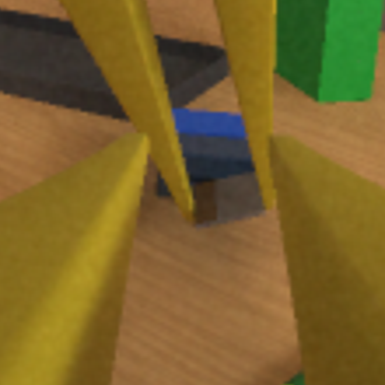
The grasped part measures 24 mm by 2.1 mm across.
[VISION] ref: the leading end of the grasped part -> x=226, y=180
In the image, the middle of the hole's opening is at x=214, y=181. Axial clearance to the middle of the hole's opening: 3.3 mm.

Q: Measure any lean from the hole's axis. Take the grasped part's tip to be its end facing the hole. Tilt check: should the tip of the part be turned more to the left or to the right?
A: right
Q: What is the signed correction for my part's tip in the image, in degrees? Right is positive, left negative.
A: 5°
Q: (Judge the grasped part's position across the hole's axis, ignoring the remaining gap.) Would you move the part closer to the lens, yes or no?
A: No
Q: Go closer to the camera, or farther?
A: Farther.
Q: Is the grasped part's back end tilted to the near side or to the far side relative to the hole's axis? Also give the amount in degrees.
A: 0 deg
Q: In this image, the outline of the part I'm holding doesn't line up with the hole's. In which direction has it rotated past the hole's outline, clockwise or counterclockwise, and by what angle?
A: Counterclockwise, 17°.
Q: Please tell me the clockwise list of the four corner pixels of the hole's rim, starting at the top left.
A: x=182, y=175, x=247, y=181, x=246, y=187, x=181, y=181
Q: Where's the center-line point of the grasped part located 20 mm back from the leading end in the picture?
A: x=228, y=204
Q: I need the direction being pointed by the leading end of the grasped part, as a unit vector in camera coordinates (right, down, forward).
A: [-0.05, -0.26, 0.96]
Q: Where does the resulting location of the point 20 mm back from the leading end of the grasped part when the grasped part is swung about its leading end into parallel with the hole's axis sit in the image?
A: x=223, y=203
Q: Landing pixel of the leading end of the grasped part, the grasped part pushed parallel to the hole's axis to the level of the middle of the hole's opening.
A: x=226, y=176
